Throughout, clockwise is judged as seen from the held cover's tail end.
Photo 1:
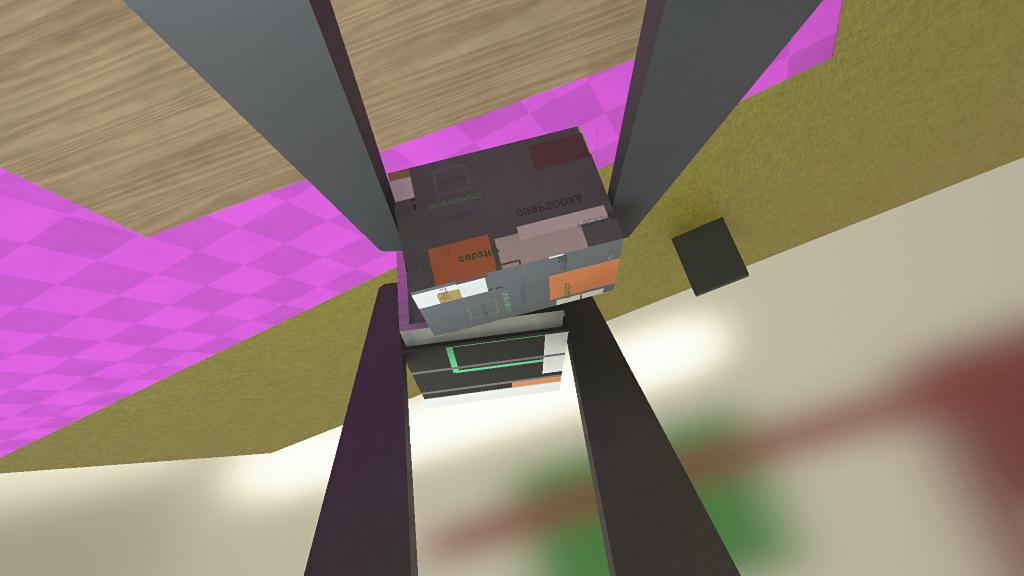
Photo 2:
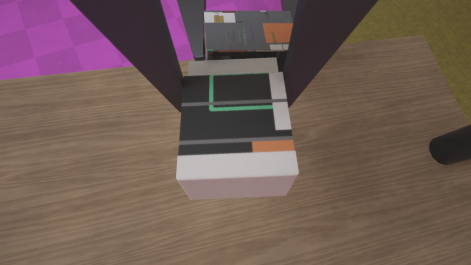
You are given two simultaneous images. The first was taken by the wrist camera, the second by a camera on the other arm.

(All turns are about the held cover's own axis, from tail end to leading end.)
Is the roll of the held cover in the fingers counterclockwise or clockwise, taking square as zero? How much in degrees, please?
Counterclockwise, 10.9°
